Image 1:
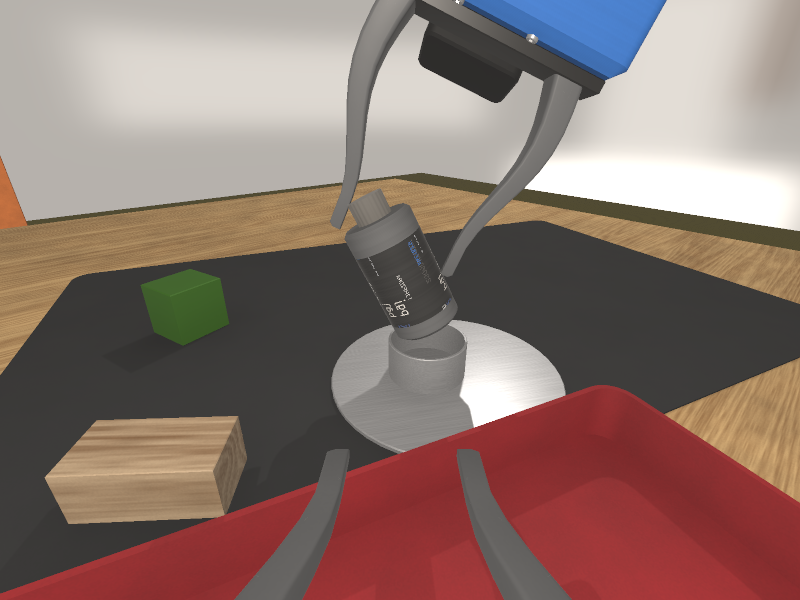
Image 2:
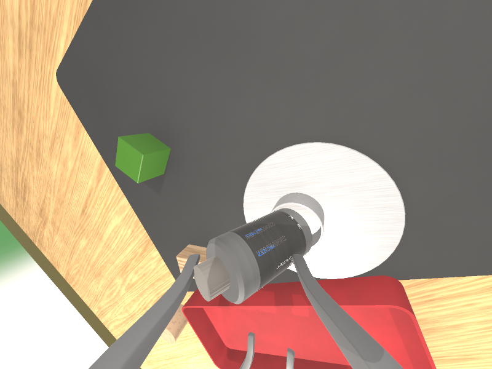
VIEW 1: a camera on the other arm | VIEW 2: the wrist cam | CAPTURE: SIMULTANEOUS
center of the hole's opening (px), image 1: [427, 338]
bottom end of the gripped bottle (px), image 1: [428, 322]
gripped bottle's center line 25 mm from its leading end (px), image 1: [409, 284]
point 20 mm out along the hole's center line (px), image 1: [429, 306]
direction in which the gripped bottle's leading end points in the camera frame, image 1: [0.44, 0.83, 0.34]
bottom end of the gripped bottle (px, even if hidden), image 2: [292, 230]
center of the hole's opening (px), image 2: [293, 227]
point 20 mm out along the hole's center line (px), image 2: [288, 242]
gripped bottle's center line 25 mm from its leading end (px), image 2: [269, 243]
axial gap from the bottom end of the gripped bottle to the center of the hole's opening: 8.9 mm
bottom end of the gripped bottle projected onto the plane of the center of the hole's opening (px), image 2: [294, 224]
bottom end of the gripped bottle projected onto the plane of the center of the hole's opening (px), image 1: [427, 335]

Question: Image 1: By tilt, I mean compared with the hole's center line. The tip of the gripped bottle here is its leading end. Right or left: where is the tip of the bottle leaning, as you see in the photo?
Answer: right

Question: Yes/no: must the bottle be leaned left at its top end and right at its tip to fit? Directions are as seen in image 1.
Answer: no

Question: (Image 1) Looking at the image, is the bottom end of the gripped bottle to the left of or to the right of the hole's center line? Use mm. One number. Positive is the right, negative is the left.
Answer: -0.1

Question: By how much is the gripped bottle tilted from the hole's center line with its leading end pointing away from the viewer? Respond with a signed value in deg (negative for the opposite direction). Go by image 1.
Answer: -1
